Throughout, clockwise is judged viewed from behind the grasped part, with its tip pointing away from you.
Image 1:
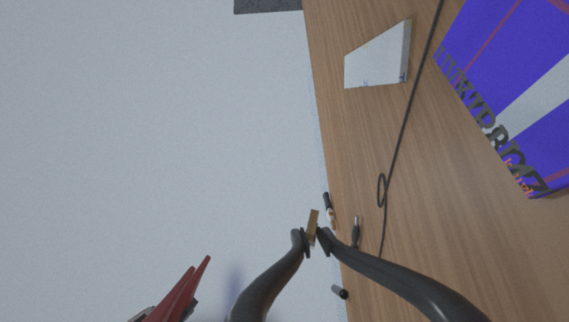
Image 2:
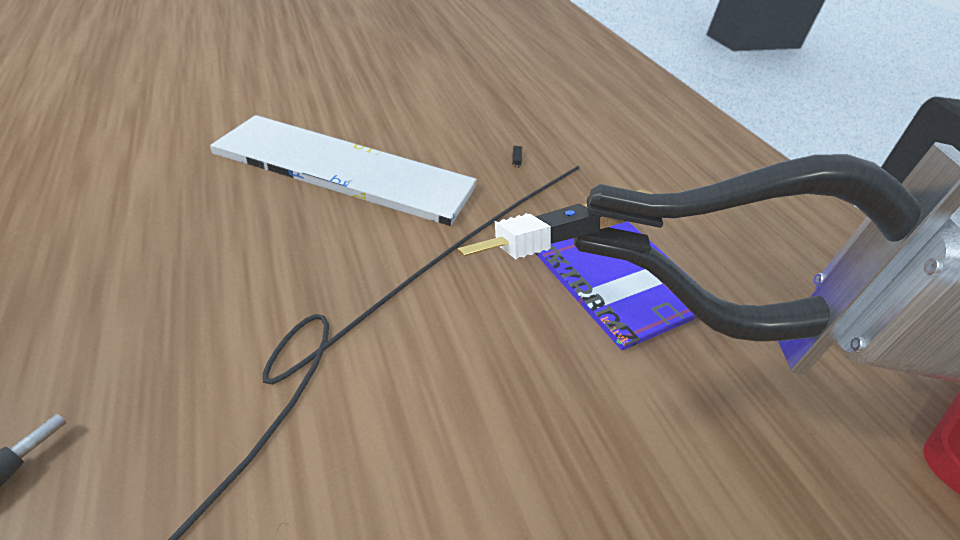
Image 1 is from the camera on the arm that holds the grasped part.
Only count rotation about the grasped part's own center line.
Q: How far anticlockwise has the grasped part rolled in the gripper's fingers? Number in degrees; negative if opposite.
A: -18.4
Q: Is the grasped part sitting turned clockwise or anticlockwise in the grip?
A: Clockwise
